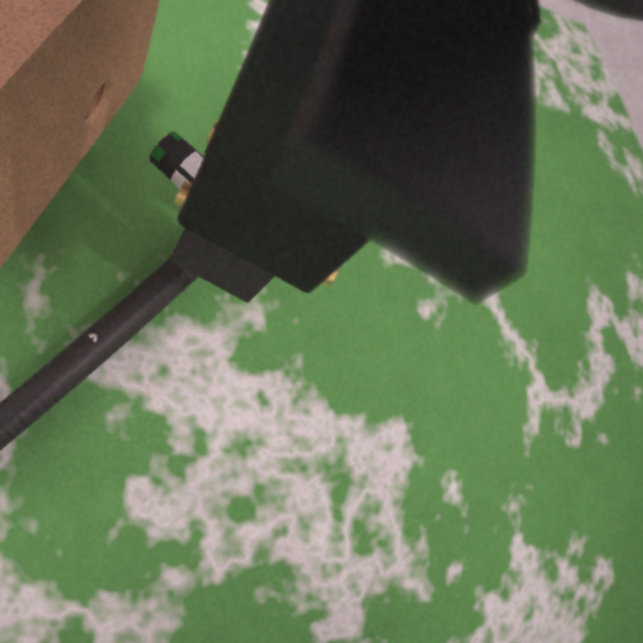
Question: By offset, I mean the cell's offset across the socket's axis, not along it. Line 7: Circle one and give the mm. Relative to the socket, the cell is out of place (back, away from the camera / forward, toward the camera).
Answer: Forward, toward the camera, 6 mm
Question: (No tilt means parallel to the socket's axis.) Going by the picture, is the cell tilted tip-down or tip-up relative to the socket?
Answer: tip-up
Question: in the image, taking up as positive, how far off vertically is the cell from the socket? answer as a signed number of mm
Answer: -2 mm
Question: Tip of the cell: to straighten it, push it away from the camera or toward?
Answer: Toward
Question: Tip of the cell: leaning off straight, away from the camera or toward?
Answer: Away
